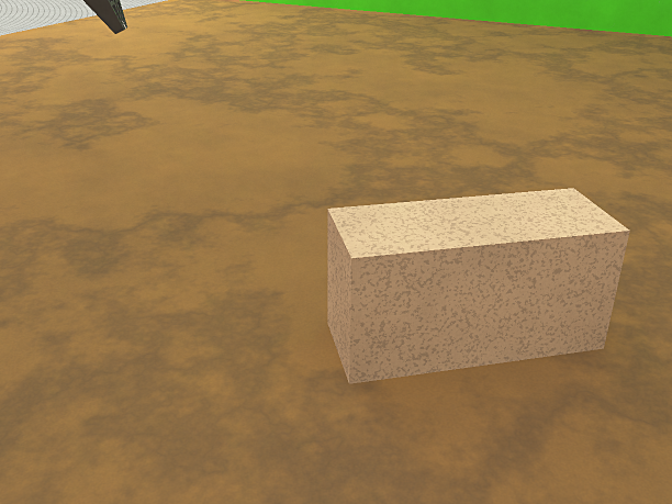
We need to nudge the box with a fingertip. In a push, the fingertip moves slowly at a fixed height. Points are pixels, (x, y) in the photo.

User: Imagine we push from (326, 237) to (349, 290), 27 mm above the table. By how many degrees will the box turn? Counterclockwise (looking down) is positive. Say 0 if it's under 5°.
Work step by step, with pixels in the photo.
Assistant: In the photo, it goes mostly down.
The center of mass is at (468, 280). Projected to the push's height, it's at (469, 270).
The push's line passes left of the center of mass.
Pushing down, left of the center of mass, turns it counterclockwise.
Answer: 26
